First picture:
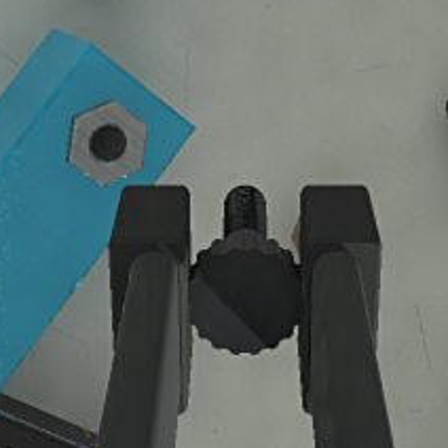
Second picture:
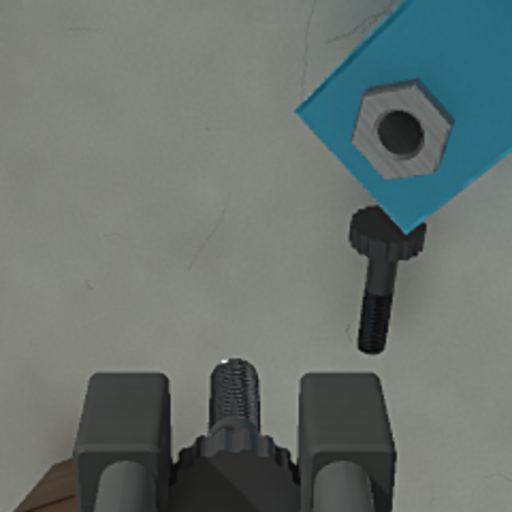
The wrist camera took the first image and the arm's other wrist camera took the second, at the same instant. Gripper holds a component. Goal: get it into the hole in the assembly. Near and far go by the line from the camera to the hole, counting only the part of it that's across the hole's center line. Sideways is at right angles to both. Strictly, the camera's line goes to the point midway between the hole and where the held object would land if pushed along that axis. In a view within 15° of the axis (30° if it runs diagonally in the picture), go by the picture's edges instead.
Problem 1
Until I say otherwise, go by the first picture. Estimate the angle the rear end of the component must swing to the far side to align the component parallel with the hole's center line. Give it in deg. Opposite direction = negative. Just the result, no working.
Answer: +15

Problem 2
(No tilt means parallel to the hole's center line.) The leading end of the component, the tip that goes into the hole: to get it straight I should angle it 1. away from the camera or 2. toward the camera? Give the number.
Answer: 2

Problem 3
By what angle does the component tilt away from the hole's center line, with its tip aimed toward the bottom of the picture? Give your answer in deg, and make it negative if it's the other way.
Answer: -21

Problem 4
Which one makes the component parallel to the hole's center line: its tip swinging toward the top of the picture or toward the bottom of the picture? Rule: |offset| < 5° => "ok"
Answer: down

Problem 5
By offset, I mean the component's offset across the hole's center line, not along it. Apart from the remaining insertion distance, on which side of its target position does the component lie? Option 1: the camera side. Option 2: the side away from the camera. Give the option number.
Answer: 1

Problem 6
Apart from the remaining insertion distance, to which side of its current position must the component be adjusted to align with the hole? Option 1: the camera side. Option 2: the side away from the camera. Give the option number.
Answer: 2
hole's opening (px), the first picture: [109, 144]
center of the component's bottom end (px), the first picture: [245, 203]
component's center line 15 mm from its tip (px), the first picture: [245, 250]
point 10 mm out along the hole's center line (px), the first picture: [126, 155]
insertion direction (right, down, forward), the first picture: [-0.40, -0.22, 0.89]
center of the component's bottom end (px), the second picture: [234, 378]
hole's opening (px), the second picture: [398, 135]
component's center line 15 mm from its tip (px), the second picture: [234, 441]
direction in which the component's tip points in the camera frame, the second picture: [0.00, -0.54, 0.84]
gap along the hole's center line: 63 mm
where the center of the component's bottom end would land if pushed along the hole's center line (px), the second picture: [396, 159]
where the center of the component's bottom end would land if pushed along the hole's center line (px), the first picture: [108, 123]
